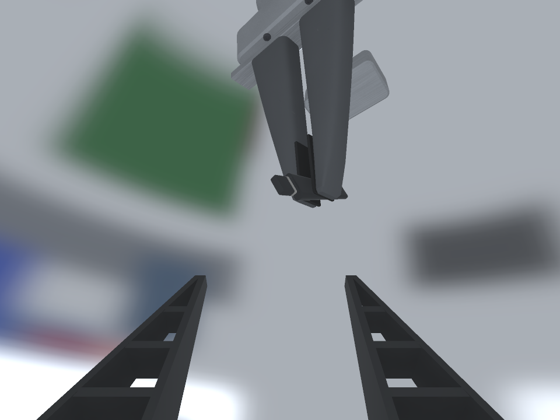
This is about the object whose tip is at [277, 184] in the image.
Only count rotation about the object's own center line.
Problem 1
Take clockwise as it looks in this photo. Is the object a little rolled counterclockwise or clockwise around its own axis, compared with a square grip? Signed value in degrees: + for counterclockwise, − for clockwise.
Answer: 18.4
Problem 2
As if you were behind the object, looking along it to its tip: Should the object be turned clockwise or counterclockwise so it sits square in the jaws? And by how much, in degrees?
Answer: counterclockwise, 18.4 degrees
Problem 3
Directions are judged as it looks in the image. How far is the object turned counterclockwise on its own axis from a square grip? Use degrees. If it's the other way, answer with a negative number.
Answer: 18.4
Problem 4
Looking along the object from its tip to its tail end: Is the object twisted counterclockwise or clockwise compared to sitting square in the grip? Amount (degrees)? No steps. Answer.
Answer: counterclockwise, 18.4 degrees
